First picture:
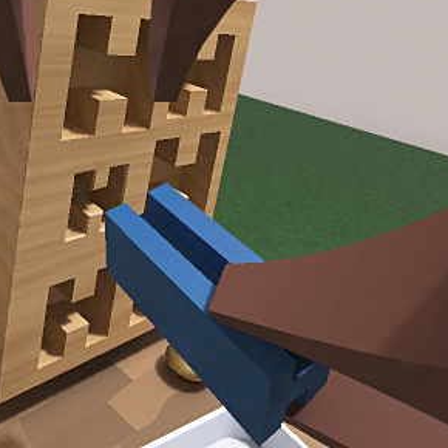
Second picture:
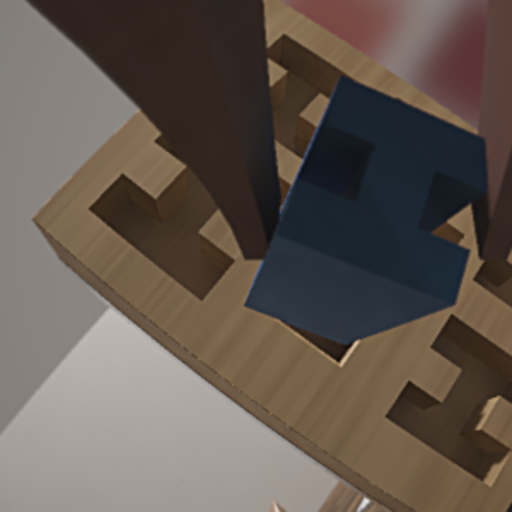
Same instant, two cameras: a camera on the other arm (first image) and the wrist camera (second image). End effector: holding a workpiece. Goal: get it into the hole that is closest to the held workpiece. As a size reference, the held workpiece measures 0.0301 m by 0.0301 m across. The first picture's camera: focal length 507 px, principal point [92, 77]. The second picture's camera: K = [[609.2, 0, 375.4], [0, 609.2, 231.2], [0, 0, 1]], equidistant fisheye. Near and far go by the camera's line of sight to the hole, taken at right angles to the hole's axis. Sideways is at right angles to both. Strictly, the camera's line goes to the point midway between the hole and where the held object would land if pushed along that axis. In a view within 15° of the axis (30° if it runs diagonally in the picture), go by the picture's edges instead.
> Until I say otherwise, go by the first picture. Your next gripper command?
Swing the workpiece's back end 8° up in the image, pivoting on its tip. Twist it 17° clockwise, as seen from its back end. Move the workpiece 9.6 mm away from the camera. Then slide it straight in.
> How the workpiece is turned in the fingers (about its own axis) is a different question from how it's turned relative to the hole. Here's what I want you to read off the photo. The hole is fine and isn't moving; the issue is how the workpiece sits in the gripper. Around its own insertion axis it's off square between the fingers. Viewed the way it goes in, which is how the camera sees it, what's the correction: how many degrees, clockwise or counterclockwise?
18 degrees counterclockwise
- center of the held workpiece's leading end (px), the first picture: [136, 226]
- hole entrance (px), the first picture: [98, 201]
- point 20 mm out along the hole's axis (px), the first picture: [127, 221]
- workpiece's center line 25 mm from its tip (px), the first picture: [178, 267]
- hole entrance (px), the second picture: [328, 299]
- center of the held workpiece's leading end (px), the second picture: [312, 276]
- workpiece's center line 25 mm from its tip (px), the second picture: [330, 256]
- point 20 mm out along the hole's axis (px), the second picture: [337, 280]
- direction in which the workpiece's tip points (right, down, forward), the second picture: [-0.27, 0.26, 0.93]
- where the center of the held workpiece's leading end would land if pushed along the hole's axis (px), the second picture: [301, 307]
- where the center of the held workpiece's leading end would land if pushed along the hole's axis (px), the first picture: [86, 193]
